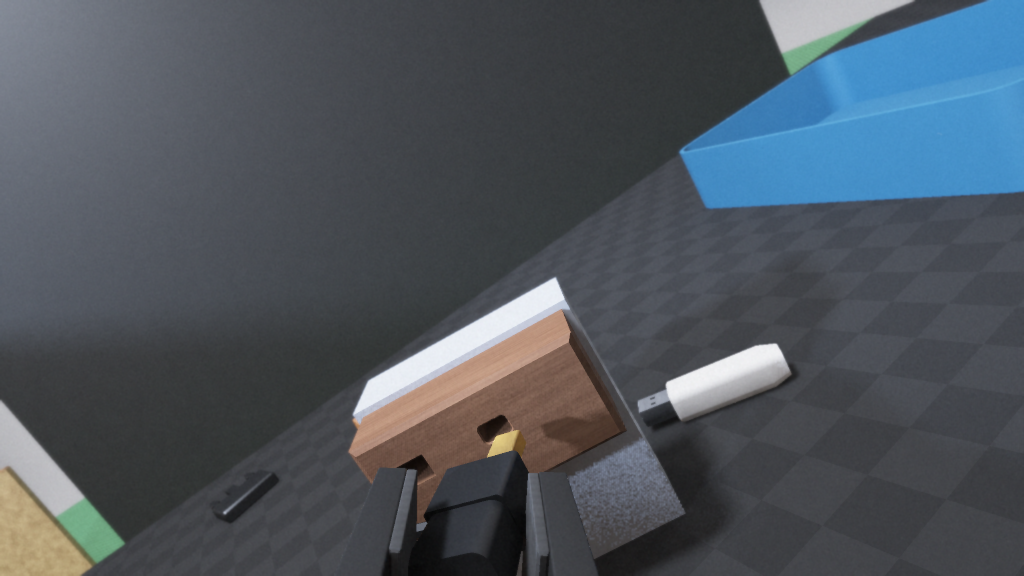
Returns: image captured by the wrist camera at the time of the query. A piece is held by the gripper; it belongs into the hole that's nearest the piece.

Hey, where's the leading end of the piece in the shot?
(510, 439)
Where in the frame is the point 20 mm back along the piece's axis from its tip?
(487, 500)
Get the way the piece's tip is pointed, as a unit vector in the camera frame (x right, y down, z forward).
[0.22, -0.36, 0.90]
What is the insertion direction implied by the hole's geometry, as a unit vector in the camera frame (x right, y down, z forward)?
[-0.04, -0.26, 0.97]
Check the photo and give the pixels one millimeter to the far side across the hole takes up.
3.9
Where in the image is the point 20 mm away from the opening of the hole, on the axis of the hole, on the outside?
(496, 476)
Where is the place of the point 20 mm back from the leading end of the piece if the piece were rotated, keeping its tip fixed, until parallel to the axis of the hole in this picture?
(514, 491)
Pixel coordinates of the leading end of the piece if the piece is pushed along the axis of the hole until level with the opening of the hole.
(509, 420)
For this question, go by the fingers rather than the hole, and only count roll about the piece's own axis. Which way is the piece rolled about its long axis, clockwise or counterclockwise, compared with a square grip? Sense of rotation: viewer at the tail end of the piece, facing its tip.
counterclockwise
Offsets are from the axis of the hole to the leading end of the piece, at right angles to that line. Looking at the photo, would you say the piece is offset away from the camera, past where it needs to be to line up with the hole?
No
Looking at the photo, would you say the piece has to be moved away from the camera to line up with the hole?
Yes
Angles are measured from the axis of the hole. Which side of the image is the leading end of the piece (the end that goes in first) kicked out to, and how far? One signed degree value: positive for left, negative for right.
-15°
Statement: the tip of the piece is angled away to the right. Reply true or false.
true
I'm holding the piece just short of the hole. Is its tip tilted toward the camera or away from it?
Toward the camera.
